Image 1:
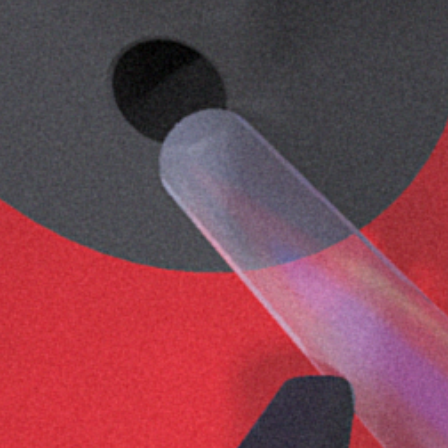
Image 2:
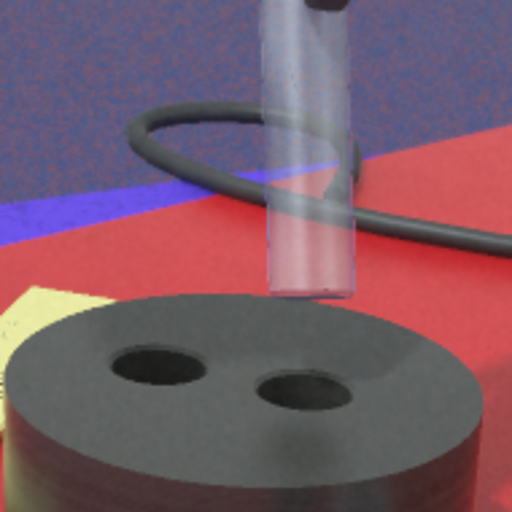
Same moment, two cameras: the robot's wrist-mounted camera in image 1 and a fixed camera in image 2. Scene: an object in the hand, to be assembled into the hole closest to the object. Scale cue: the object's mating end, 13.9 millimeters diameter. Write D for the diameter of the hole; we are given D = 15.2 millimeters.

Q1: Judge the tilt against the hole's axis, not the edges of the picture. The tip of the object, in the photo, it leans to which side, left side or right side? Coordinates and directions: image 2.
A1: right
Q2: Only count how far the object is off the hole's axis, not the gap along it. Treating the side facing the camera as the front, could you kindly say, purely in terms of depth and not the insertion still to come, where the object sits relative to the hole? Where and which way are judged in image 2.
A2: Behind it
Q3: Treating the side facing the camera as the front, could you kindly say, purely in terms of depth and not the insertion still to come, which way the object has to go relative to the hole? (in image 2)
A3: Toward the front
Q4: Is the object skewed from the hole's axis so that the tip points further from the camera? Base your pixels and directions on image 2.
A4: no
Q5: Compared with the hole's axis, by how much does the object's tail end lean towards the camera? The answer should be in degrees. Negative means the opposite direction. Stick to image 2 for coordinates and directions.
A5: -25
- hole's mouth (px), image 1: (170, 97)
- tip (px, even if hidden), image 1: (208, 157)
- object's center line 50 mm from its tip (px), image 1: (418, 383)
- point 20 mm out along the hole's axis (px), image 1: (162, 170)
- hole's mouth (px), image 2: (305, 389)
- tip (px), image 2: (312, 297)
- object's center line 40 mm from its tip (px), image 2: (304, 48)
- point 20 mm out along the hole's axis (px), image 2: (312, 274)
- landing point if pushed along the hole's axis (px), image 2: (308, 376)
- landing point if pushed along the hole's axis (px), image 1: (210, 109)
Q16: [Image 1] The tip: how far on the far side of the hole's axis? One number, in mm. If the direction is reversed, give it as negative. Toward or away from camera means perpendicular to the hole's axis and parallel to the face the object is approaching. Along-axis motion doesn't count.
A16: +1
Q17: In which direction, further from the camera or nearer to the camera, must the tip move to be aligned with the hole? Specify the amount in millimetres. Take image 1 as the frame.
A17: nearer, 1 mm
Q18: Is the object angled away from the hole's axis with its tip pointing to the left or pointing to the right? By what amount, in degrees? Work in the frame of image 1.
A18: left, 25°
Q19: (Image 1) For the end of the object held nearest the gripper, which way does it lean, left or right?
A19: right
